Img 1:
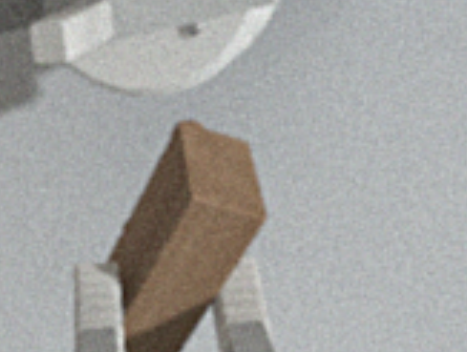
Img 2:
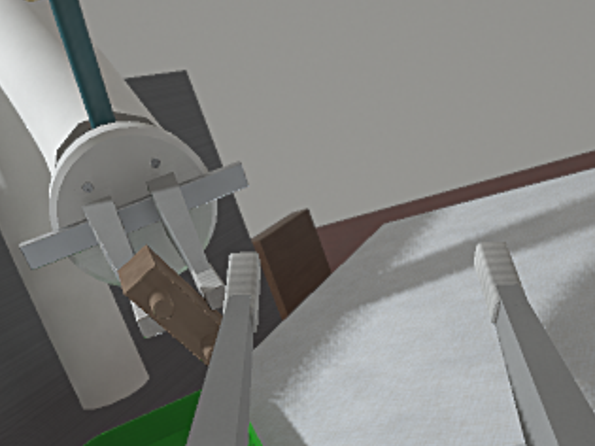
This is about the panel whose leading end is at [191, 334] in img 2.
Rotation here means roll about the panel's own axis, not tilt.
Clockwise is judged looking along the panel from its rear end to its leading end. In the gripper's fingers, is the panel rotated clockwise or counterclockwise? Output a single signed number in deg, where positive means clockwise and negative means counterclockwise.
23.0
